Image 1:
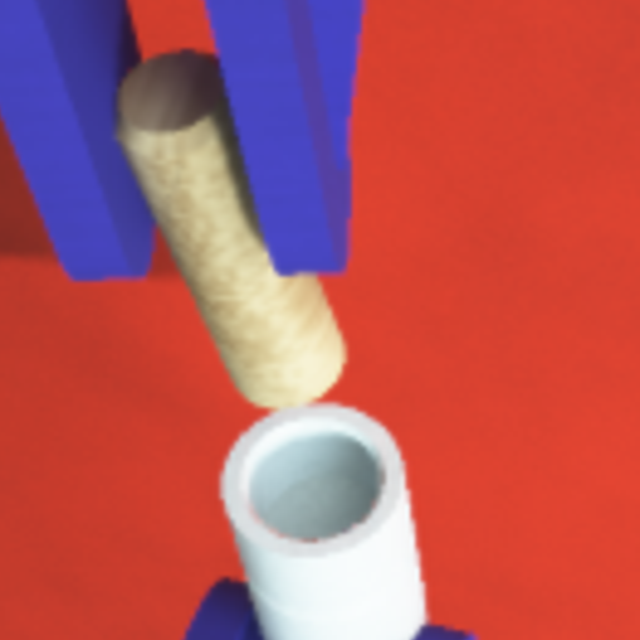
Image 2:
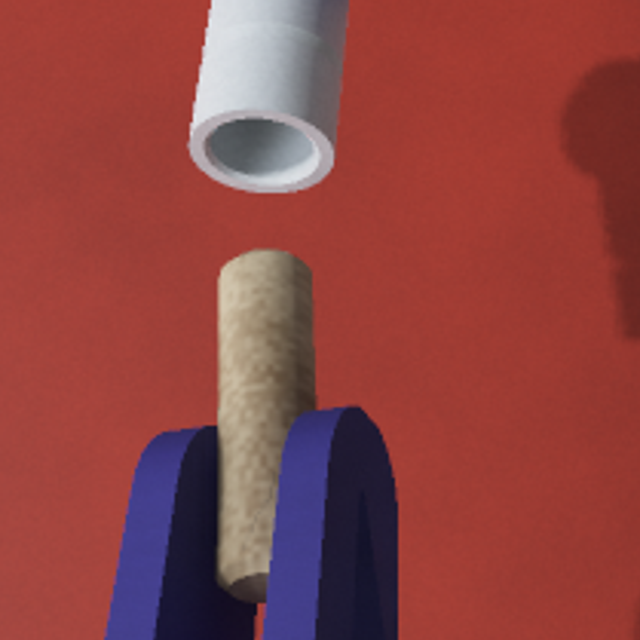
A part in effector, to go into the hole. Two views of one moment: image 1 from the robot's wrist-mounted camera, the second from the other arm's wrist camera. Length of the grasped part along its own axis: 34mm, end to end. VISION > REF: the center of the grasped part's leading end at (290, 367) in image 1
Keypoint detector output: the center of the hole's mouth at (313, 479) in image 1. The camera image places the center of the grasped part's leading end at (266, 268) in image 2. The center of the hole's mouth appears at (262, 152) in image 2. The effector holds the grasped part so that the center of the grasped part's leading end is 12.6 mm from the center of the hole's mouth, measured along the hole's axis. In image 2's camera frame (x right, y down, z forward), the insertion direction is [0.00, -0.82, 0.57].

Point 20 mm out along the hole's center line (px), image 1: (283, 347)

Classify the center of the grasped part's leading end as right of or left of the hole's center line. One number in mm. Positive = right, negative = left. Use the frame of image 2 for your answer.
1.9

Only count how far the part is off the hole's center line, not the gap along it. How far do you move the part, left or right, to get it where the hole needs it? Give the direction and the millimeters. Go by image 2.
1.9 mm left
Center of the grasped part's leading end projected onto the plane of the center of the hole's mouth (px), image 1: (308, 448)
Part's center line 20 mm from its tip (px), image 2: (268, 444)
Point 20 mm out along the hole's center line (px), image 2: (240, 317)

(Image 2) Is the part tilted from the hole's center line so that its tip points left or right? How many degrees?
6.1° left

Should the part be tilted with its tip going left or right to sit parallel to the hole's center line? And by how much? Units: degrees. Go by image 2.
6.1° right
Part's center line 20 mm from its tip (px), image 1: (225, 217)
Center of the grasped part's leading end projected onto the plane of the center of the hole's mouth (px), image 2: (278, 168)

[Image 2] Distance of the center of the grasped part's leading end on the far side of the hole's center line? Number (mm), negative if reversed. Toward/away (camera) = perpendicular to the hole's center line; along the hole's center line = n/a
2.5

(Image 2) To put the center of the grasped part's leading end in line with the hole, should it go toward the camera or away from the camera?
Toward

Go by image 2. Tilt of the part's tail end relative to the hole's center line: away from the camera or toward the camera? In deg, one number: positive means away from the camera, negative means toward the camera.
-3.0

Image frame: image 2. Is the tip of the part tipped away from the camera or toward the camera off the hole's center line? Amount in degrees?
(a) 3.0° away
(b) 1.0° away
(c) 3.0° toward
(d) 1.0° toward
a

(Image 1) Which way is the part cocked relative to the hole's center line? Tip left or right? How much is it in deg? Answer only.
6.6° right

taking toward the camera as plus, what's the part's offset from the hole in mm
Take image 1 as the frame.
-3.1 mm
